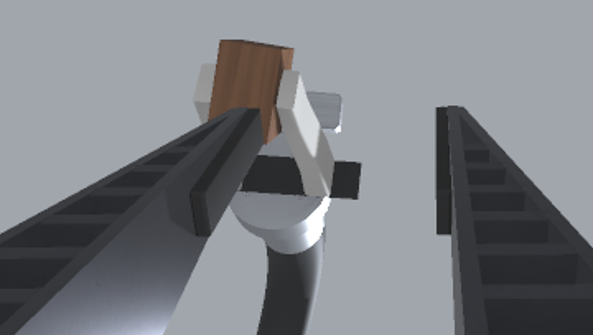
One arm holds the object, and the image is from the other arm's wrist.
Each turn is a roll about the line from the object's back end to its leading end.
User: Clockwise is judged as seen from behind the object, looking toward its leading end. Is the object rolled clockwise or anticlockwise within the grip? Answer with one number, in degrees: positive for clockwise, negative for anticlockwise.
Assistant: -5

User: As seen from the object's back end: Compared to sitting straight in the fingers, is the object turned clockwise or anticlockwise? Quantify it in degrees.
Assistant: Anticlockwise, 5°

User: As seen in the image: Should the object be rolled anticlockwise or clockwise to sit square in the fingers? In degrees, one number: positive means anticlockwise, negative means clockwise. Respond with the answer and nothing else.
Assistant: 5

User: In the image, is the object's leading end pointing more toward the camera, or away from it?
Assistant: Toward

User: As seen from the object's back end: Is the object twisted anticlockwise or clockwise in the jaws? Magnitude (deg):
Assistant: Anticlockwise, 5°
